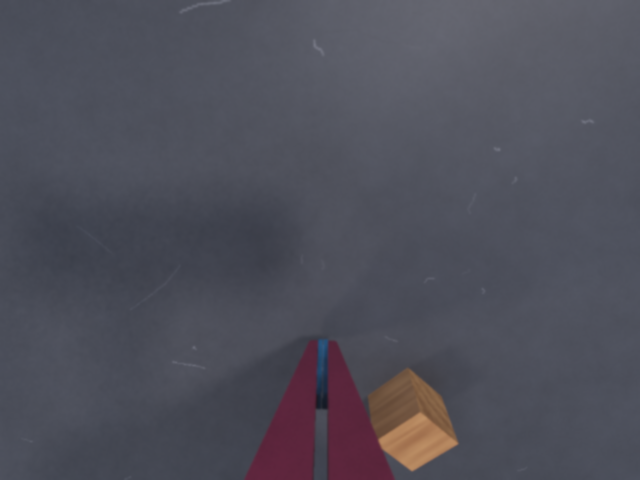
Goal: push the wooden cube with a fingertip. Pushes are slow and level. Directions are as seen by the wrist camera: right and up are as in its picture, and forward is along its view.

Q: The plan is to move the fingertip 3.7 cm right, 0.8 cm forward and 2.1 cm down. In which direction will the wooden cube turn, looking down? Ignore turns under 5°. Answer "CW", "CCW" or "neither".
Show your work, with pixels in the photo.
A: The push goes from [322, 346] to [419, 394].
In the photo, it goes mostly right.
The center of mass is at [409, 417]. Projected to the push's height, it's at [407, 407].
The push's line passes above the center of mass.
Pushing right, above the center of mass, turns it clockwise.
Answer: CW

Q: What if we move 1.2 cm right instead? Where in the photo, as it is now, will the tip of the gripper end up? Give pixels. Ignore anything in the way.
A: [355, 346]
